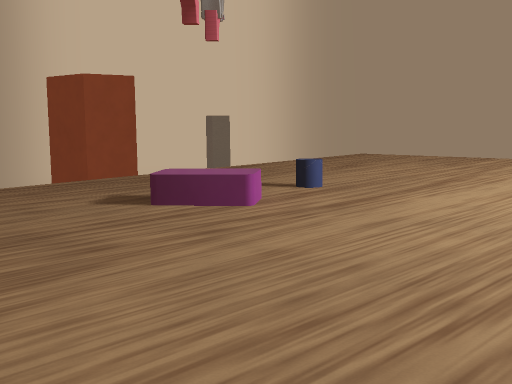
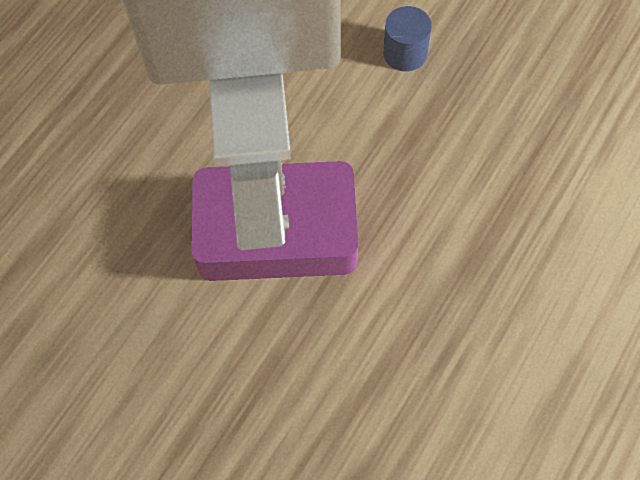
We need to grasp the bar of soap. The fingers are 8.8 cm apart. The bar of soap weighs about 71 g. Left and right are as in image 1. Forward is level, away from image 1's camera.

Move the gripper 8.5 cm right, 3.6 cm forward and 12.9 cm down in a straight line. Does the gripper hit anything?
Yes.
